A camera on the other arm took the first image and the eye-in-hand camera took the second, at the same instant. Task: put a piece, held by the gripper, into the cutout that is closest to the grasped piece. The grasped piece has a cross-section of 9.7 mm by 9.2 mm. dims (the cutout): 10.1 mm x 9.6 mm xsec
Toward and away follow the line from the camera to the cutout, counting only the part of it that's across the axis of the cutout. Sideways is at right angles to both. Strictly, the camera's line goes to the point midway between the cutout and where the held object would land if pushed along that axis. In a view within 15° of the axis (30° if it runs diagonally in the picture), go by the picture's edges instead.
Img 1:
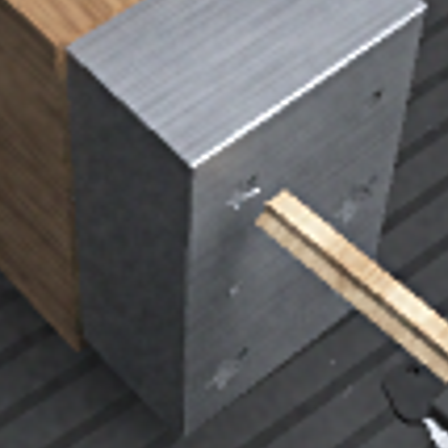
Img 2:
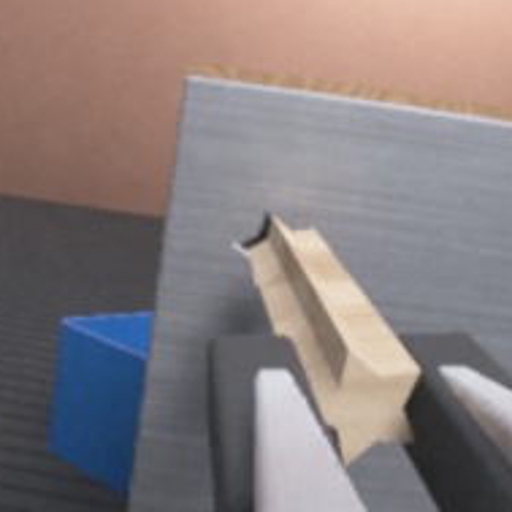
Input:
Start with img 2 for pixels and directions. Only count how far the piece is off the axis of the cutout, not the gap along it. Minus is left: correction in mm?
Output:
-1 mm
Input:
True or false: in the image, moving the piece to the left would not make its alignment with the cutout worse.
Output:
True
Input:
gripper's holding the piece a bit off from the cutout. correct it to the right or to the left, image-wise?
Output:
to the left
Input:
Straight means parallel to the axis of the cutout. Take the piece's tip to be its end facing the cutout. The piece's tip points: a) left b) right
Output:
a
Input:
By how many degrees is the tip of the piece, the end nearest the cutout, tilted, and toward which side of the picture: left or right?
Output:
4° to the left
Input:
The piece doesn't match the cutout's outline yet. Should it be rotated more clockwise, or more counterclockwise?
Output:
It should be rotated more clockwise.
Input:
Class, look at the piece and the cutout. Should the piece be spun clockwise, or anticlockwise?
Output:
clockwise
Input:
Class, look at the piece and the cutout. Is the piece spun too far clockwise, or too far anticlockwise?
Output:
anticlockwise
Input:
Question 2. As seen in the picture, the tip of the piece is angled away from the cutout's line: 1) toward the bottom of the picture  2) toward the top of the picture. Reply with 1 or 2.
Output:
2
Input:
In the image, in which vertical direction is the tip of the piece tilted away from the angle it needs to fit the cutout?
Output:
Up
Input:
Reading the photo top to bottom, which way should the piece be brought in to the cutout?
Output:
Toward the bottom
